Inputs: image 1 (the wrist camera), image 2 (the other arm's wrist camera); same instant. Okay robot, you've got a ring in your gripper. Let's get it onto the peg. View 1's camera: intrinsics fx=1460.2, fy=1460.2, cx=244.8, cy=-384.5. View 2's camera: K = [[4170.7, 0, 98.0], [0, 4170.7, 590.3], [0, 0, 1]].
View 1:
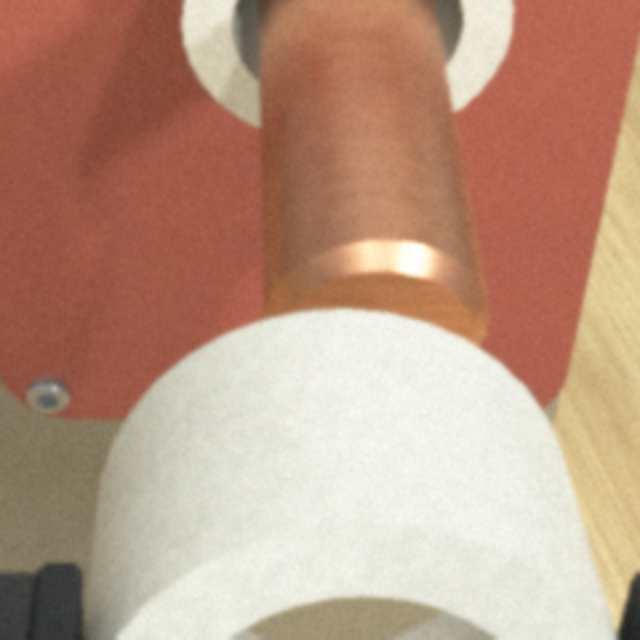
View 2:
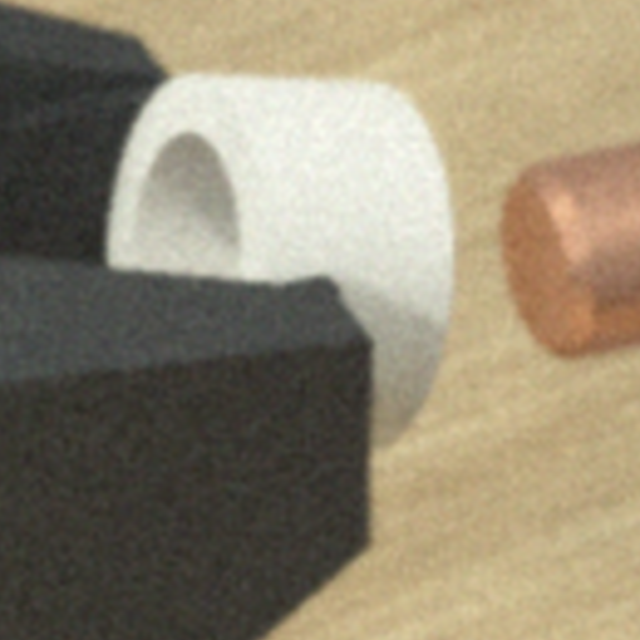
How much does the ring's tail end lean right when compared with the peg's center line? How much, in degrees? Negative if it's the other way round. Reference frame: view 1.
+2
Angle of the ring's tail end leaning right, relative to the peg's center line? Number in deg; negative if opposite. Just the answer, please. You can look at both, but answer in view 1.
+2
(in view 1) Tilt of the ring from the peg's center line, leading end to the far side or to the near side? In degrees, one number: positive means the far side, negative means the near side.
+15
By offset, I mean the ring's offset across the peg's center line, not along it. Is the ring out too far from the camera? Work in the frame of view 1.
No
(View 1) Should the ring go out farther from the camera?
Yes
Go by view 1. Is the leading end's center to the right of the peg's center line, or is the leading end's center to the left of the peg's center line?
left
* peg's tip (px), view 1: [378, 336]
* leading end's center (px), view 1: [333, 512]
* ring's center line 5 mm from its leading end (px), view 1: [341, 593]
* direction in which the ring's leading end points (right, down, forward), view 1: [-0.02, -0.21, 0.98]
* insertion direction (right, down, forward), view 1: [-0.01, -0.46, 0.89]
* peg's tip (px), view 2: [535, 266]
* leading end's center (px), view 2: [368, 270]
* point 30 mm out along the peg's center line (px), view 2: [117, 357]
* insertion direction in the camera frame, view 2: [0.94, -0.22, 0.26]
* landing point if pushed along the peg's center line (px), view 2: [514, 238]
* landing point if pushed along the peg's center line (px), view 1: [322, 331]
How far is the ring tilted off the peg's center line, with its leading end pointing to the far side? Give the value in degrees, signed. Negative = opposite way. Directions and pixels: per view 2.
+9
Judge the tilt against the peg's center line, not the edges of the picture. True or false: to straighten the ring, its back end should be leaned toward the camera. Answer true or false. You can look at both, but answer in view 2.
false
